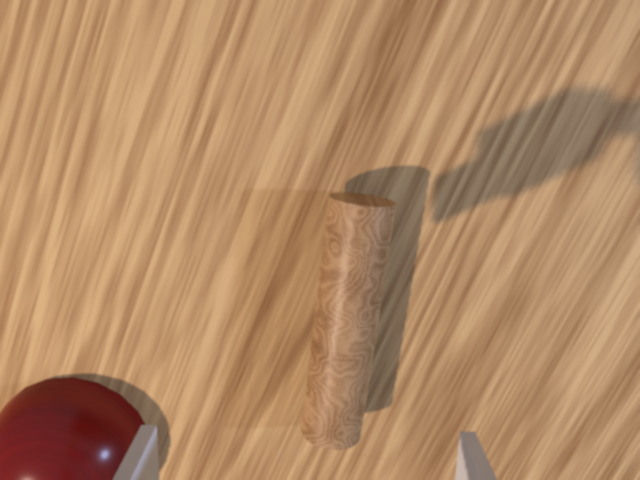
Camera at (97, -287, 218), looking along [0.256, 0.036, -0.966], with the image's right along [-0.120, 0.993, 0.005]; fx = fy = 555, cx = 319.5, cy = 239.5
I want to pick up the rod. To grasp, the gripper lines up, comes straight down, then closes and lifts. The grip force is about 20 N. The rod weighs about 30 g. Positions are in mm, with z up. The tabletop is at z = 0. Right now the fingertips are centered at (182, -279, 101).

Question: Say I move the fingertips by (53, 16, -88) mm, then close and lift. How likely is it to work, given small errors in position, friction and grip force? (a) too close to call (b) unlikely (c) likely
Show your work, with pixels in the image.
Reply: Open fingertips: (248, 433) and (419, 437)
Their height above the table: 13 mm
Way in: clear.
The fingers overlap it by 12 mm from their tips.
Width at the pads: 25 mm
Once gripped, the pads press on it about 5° from head-on.
Weight: about 30 g
Center of mass: (345, 321), 48 mm horizontally from the middle of where it's gripped
The pads can hold that.
Answer: c
